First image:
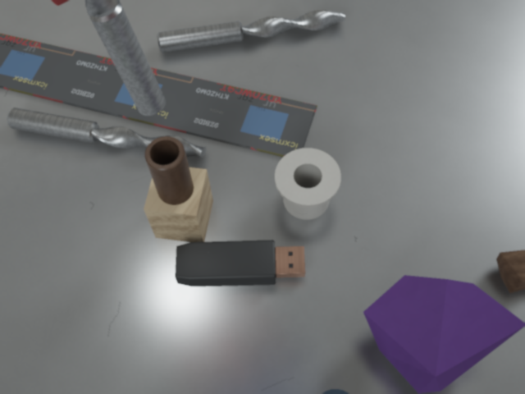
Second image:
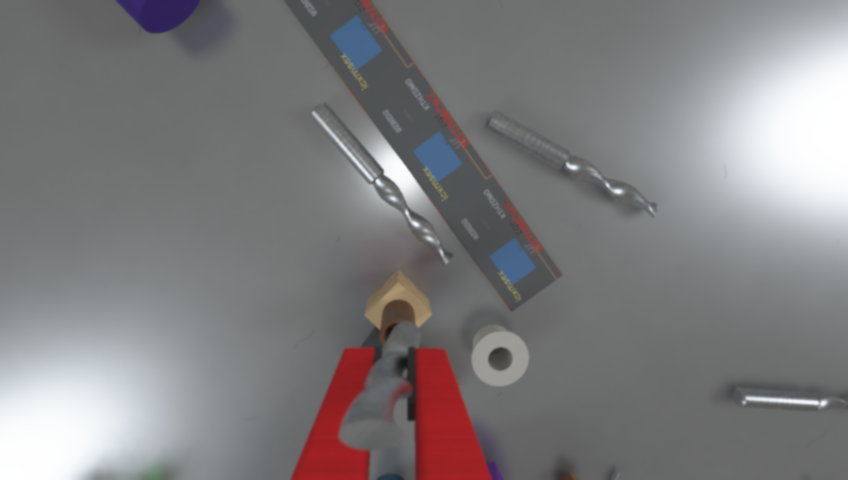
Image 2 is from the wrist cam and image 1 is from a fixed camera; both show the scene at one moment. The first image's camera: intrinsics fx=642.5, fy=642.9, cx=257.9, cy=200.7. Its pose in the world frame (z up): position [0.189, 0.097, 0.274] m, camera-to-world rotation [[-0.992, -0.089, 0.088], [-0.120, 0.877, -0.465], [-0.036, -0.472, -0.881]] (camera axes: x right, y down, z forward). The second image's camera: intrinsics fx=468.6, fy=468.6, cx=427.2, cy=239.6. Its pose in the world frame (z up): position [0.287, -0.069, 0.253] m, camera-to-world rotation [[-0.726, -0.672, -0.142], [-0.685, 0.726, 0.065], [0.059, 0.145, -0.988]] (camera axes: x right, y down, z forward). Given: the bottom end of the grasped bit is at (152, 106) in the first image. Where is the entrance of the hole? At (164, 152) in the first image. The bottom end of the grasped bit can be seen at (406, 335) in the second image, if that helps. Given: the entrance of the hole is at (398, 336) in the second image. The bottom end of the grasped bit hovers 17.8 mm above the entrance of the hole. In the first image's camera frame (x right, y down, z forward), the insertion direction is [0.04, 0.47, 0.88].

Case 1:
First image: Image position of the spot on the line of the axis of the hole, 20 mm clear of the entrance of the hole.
(154, 120)

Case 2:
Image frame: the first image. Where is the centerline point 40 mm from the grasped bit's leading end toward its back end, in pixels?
(107, 13)

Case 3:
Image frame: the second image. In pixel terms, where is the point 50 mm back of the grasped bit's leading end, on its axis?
(395, 367)

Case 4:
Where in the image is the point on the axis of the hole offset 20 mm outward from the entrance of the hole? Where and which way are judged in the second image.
(397, 356)

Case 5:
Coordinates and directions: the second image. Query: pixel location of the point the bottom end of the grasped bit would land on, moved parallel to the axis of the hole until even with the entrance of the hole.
(405, 319)

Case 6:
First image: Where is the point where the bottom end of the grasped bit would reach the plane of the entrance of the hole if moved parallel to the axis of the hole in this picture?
(161, 135)

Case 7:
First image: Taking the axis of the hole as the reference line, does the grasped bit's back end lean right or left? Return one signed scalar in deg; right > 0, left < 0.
-7

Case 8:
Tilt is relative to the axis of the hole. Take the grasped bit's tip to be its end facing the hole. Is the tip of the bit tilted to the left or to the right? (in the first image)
The tip is tilted to the right.

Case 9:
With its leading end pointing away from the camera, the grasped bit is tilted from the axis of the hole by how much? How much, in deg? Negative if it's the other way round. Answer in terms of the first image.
-9

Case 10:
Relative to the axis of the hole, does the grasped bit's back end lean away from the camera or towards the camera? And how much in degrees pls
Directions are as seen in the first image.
Away, 9 degrees

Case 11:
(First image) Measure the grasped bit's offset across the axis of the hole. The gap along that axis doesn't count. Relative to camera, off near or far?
Far

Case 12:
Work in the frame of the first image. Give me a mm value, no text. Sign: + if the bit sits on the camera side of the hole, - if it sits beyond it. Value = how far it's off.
-7
